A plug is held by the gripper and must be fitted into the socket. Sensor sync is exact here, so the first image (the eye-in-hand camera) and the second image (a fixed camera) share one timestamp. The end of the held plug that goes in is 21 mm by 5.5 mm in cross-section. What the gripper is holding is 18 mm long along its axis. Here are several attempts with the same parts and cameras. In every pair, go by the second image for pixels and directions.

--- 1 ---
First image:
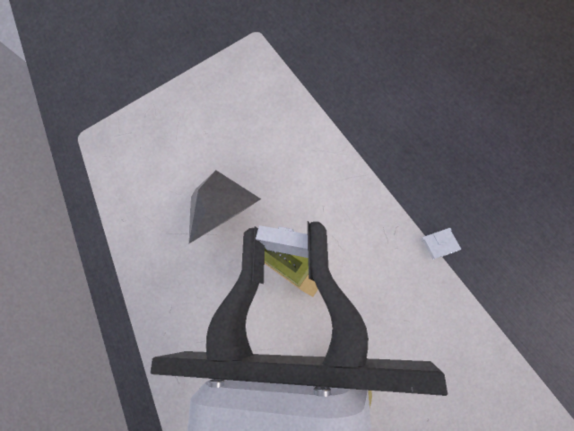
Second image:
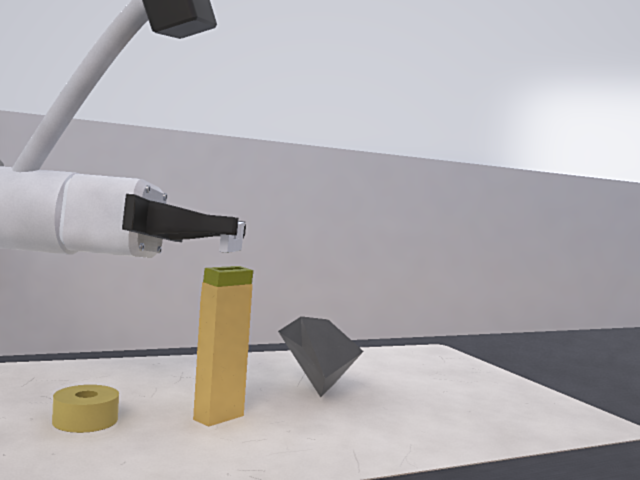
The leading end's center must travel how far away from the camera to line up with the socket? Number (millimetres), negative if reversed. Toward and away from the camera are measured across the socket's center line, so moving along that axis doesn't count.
5.5
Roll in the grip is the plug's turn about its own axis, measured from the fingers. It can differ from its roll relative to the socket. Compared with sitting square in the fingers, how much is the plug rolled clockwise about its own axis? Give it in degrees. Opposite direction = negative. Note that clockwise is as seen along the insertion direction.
13
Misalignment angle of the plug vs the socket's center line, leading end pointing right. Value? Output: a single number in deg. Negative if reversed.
0
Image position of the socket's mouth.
[229, 268]
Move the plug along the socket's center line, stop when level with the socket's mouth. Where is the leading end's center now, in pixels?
[228, 270]
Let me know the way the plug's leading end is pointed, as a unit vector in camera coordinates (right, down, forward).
[-0.12, 0.99, 0.09]

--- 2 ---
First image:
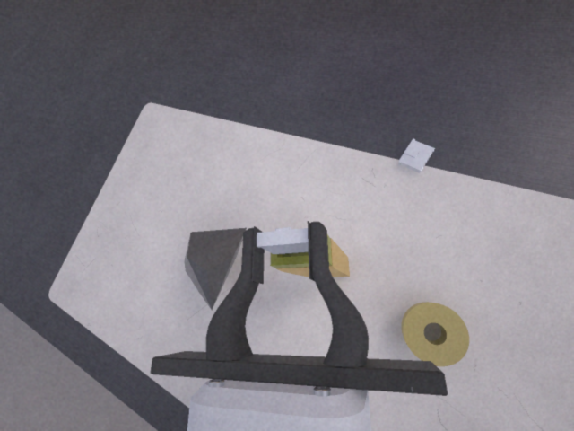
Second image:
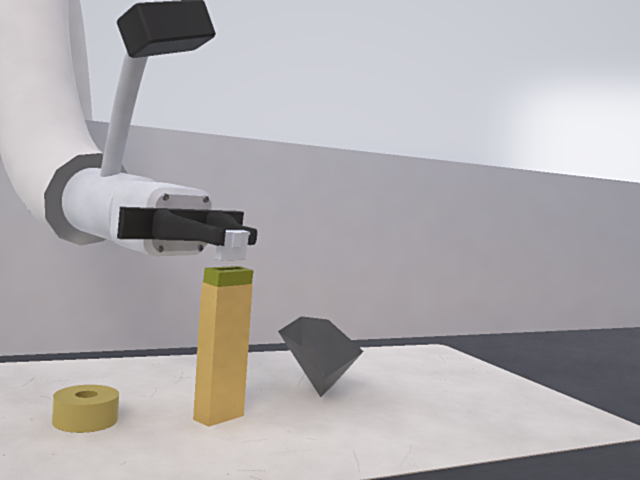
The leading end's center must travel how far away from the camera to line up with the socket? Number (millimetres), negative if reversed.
0.0
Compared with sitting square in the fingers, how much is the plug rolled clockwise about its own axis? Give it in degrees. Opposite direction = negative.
0
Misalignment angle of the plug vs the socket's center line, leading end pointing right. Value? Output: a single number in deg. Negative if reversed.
0
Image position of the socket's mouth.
[229, 268]
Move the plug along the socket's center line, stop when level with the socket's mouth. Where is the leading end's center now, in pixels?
[229, 268]
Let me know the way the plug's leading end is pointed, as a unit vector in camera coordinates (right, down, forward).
[-0.13, 0.98, 0.12]

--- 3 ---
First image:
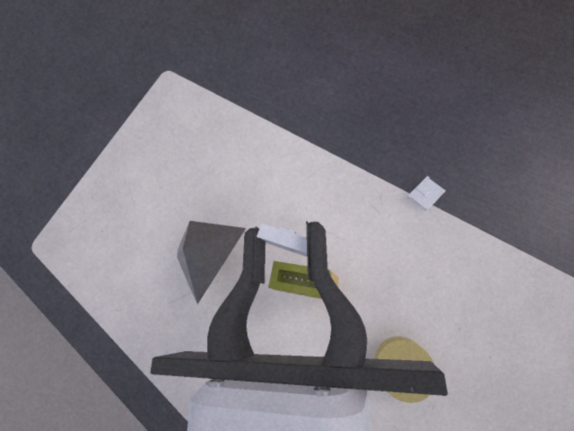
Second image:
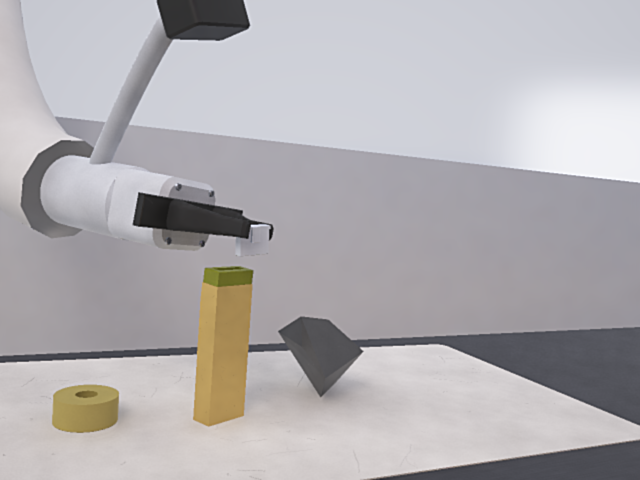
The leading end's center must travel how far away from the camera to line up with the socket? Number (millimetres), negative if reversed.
6.8
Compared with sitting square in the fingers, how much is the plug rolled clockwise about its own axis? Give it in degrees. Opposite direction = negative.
21
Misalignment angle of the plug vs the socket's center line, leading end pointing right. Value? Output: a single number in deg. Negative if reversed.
5
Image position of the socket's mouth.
[229, 268]
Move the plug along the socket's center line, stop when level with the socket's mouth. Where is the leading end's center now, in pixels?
[249, 272]
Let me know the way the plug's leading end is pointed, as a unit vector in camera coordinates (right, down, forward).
[-0.05, 0.99, 0.15]

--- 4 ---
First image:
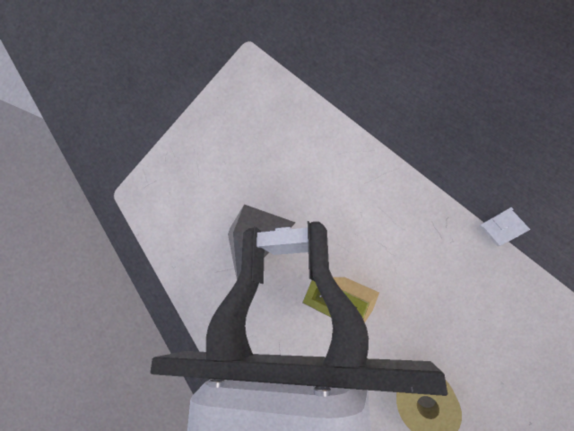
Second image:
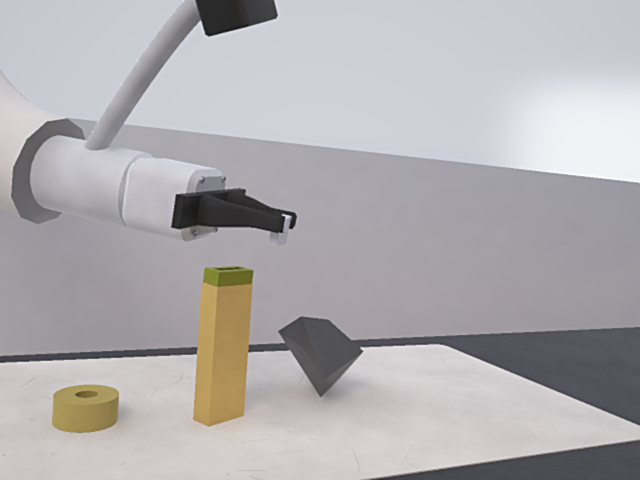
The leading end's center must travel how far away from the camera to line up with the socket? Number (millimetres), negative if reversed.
-4.2
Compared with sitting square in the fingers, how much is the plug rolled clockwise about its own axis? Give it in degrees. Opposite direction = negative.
0
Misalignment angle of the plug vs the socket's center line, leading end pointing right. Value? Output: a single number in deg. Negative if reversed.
-4
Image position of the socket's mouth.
[229, 268]
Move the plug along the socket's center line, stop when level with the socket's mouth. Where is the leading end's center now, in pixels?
[273, 272]
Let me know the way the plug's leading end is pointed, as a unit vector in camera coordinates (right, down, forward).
[-0.20, 0.97, 0.15]

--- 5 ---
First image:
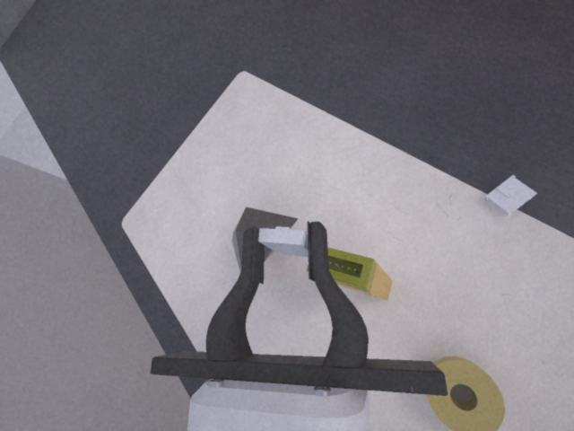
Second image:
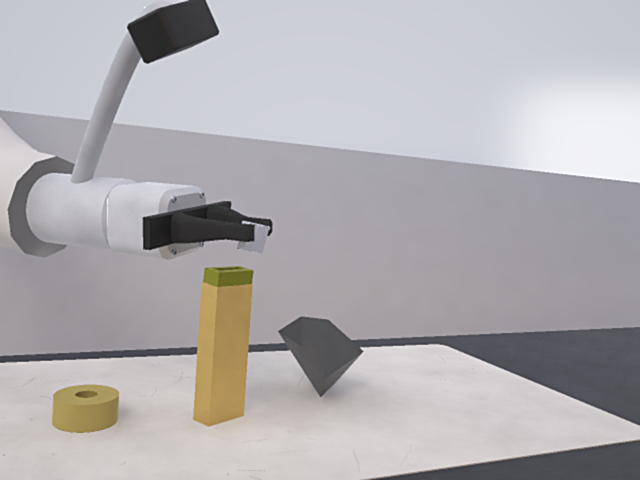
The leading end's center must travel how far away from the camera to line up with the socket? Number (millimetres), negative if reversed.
-11.1
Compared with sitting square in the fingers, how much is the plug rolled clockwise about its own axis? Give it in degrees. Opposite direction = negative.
13
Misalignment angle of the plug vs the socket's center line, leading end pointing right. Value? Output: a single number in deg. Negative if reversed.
-8
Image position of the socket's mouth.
[229, 268]
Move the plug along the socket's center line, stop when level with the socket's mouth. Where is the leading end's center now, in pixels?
[247, 267]
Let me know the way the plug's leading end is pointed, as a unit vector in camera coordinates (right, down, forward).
[-0.25, 0.97, 0.03]
